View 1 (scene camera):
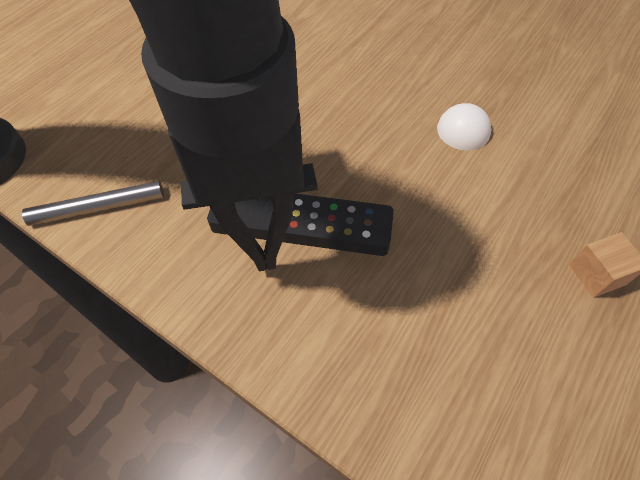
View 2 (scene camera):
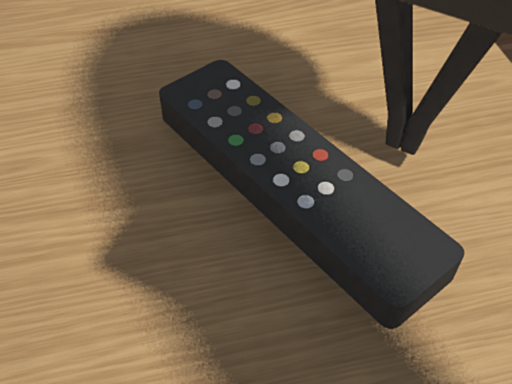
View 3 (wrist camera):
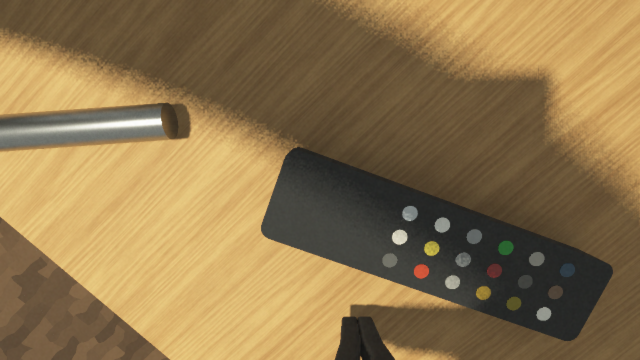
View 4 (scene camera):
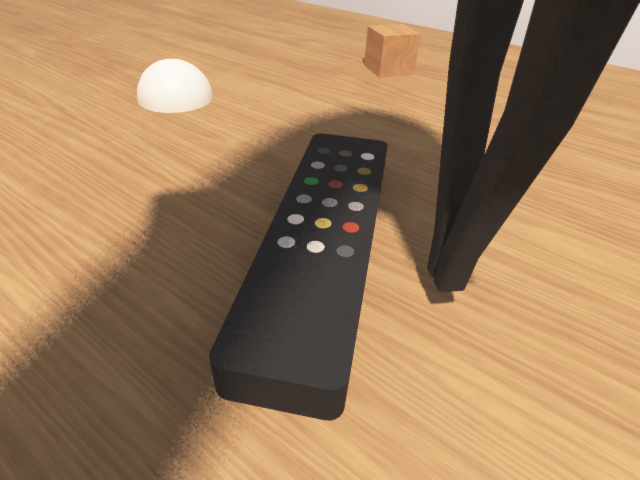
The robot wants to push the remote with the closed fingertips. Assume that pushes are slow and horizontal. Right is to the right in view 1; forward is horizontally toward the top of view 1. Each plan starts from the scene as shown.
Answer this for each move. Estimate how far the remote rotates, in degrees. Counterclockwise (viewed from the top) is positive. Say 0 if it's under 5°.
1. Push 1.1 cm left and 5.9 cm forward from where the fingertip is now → -22
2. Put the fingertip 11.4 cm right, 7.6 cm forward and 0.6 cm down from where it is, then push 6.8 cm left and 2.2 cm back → -12
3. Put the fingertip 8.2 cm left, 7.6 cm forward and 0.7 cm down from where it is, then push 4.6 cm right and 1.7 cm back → 0
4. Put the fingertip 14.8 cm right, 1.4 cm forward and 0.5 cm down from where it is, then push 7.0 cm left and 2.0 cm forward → 0
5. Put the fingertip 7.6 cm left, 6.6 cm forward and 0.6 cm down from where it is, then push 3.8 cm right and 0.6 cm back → 0
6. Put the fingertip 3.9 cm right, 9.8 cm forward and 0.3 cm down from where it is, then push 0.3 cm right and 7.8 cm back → -33
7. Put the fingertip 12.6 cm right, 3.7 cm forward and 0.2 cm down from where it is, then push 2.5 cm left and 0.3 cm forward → 0
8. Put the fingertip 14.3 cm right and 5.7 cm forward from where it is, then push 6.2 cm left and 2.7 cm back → -10
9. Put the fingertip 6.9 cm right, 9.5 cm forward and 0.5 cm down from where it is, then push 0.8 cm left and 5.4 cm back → -19
